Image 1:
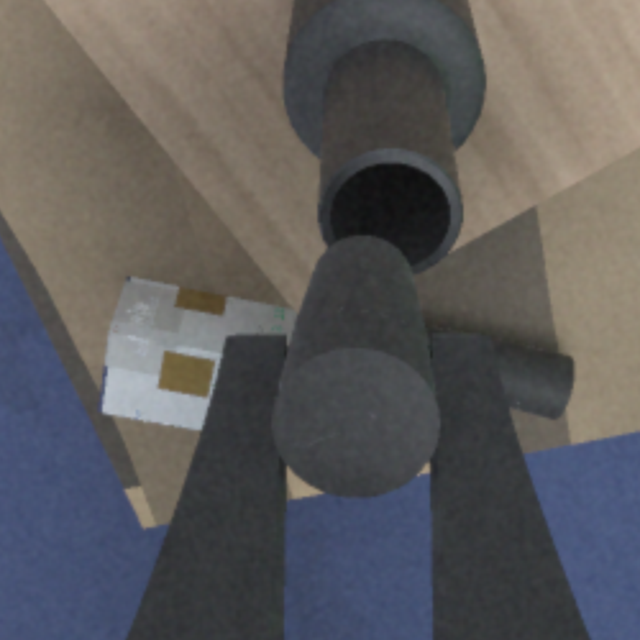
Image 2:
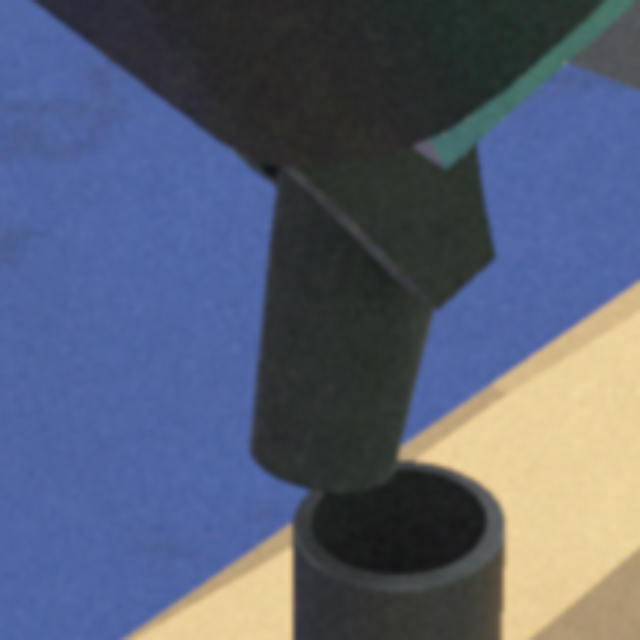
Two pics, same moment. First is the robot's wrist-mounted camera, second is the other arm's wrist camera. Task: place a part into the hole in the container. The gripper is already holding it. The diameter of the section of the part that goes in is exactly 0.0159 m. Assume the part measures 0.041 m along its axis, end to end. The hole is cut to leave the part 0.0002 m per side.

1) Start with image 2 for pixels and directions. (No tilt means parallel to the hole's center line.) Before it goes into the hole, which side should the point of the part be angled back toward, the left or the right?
It should be angled back toward the right.

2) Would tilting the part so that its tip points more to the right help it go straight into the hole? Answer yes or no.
yes

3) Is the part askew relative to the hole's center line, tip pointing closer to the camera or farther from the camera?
Closer

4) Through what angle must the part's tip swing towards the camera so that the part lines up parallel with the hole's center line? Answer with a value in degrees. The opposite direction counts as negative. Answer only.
-7

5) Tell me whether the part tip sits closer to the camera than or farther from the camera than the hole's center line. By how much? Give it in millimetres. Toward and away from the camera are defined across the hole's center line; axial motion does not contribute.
0 mm
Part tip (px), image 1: (362, 284)
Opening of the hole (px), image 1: (390, 217)
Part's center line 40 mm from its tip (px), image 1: (356, 419)
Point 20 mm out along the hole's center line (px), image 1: (394, 294)
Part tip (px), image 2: (322, 455)
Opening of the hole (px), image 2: (399, 520)
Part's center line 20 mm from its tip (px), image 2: (356, 256)
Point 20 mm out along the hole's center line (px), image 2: (402, 337)
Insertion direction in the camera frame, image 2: [-0.05, 0.91, 0.41]
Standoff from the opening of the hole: 7 mm
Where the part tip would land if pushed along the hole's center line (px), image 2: (322, 523)
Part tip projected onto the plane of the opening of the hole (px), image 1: (362, 256)

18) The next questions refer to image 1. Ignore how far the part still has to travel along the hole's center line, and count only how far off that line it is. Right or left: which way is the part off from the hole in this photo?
It's off to the left.

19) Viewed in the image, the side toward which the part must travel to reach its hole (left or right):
Right
